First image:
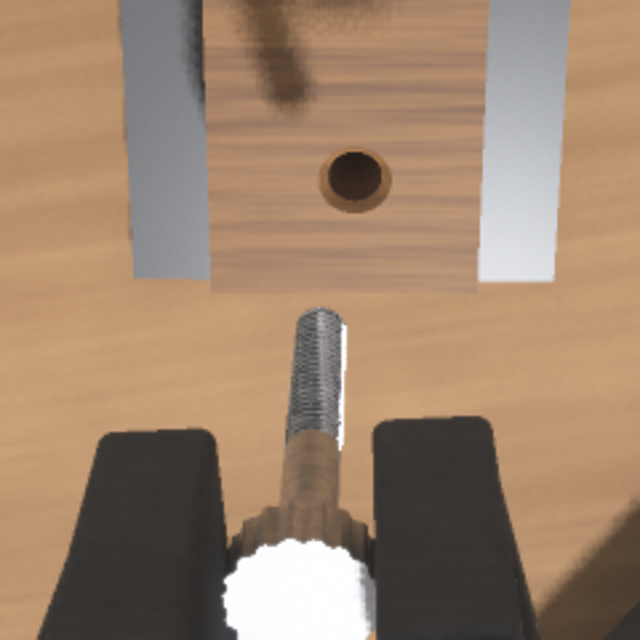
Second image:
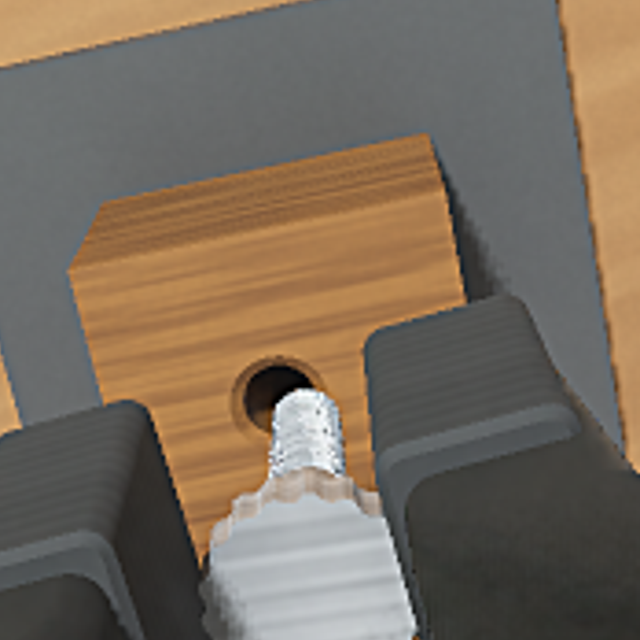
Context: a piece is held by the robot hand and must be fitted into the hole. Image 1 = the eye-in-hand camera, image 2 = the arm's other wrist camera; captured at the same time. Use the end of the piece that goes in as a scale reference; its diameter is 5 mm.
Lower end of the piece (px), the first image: [321, 327]
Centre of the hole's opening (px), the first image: [354, 180]
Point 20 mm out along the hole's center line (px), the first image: [356, 271]
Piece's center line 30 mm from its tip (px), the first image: [305, 554]
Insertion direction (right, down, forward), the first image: [0.01, -0.32, 0.95]
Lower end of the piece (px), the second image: [306, 422]
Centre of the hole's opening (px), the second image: [279, 404]
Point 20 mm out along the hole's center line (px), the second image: [274, 491]
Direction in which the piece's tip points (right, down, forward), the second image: [-0.01, -0.35, 0.94]
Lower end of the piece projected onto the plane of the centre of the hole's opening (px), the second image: [307, 335]
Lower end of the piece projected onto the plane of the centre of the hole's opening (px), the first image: [323, 222]
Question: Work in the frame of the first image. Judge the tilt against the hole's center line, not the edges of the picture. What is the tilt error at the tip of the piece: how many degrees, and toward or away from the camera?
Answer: 3° toward the camera
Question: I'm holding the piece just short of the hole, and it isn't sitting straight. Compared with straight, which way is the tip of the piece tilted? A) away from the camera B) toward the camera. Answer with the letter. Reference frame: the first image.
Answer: B
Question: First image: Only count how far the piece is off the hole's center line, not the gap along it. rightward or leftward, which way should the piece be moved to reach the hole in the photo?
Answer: rightward
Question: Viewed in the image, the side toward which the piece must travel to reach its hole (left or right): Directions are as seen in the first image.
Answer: Right
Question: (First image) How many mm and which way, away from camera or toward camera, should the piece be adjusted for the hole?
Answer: 5 mm toward the camera.
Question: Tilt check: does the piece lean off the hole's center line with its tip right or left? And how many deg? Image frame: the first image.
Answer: Right, 1 degree
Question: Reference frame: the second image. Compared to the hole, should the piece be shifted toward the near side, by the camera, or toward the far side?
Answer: Toward the far side, 6 mm.
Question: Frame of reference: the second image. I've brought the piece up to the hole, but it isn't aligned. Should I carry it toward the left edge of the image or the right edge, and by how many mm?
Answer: The left edge, 2 mm
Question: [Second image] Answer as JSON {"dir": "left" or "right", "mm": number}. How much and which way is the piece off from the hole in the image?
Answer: {"dir": "right", "mm": 2}
